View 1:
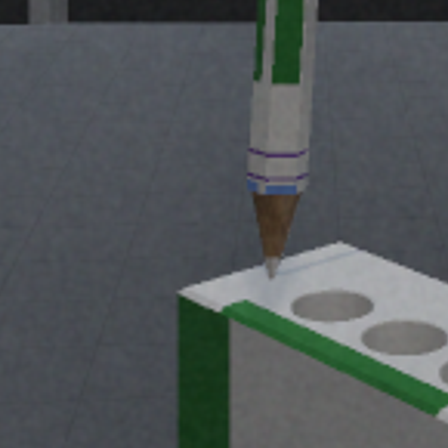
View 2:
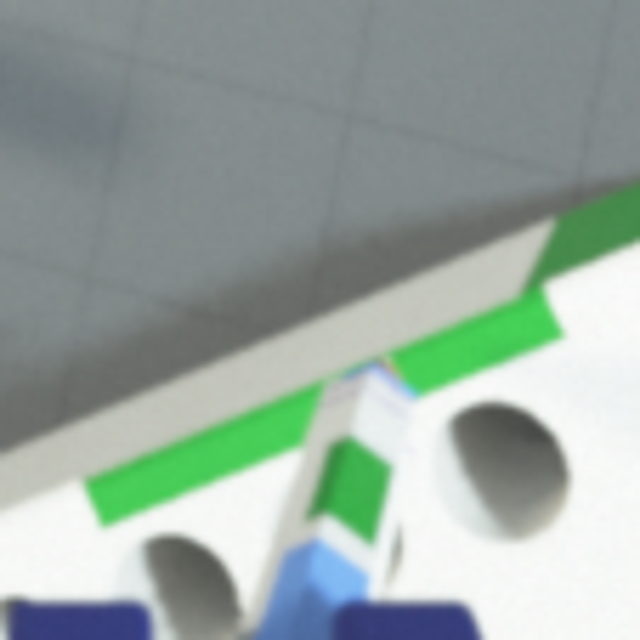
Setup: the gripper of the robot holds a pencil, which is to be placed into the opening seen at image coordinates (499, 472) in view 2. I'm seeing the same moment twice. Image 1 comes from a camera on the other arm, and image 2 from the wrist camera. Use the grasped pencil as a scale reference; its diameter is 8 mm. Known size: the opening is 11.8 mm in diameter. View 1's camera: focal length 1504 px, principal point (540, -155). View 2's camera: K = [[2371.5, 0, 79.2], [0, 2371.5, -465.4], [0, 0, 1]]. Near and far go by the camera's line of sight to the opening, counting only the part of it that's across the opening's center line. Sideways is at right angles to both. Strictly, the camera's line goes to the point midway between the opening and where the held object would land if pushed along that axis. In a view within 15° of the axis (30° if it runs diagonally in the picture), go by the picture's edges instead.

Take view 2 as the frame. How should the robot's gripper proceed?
Tilt the pencil's back end 6 deg to the left, pivoting on its leading end. Move the pencil 12.0 mm to the right and 5.5 mm further from the camera. Then guide it straight in.
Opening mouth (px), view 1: (333, 305)
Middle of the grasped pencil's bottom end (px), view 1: (271, 278)
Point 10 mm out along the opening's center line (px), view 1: (333, 237)
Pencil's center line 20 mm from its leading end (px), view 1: (280, 130)
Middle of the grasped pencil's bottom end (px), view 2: (385, 362)
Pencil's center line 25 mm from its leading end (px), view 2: (350, 480)
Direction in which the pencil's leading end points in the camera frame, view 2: [0.22, 0.00, 0.97]
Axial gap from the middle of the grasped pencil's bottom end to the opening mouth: 8.0 mm
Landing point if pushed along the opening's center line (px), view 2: (401, 337)
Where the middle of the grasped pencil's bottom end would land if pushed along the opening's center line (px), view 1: (270, 335)
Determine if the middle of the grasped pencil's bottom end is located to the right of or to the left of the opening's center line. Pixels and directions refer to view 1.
Left
